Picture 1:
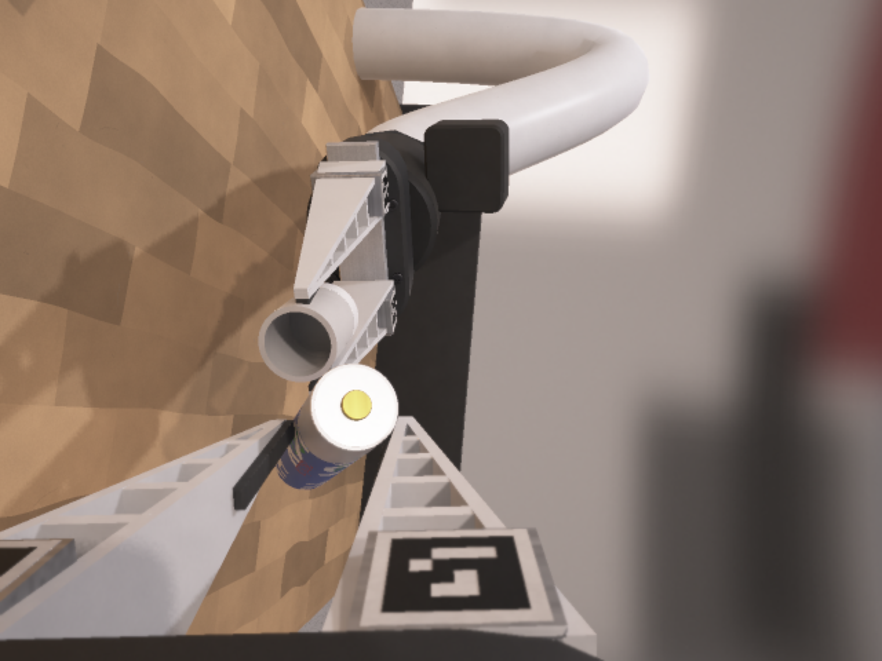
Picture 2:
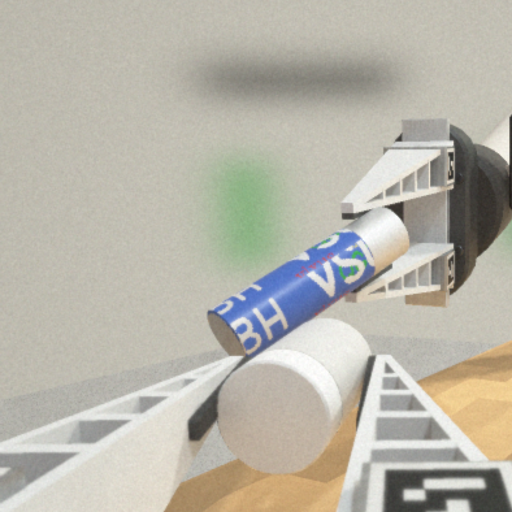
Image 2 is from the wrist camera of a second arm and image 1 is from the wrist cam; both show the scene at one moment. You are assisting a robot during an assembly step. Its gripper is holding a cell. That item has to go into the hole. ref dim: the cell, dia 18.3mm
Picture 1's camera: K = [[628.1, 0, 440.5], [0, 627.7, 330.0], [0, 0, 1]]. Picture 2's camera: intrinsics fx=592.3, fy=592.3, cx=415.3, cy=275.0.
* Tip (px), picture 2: (226, 338)
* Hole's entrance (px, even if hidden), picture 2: (327, 363)
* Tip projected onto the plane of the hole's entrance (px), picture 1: (313, 443)
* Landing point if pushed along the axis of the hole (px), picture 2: (208, 348)
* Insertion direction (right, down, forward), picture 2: [-0.16, 0.16, -0.97]
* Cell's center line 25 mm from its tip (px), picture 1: (320, 442)
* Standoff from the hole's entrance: 9.6 mm
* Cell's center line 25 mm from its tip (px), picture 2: (297, 292)
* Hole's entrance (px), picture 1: (297, 344)

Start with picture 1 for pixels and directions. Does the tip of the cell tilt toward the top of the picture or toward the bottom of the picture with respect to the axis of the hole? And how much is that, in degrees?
34° down

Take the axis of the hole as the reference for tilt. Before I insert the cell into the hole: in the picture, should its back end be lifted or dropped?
Dropped
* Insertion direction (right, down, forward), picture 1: [0.06, -0.27, 0.96]
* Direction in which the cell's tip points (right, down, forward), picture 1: [-0.34, 0.34, 0.87]

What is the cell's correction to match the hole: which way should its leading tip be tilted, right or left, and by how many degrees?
Right, 23 degrees
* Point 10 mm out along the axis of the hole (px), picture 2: (339, 352)
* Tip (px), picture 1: (305, 458)
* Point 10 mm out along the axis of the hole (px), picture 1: (287, 355)

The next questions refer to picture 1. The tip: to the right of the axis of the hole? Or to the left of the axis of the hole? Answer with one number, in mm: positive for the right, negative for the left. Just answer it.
3.1

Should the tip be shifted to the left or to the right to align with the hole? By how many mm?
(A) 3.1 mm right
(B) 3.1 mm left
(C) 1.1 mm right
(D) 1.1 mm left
B

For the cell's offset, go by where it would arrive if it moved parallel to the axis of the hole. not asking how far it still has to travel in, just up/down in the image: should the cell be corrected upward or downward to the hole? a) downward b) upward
b

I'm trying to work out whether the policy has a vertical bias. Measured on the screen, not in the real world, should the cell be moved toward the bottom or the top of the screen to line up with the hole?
Top
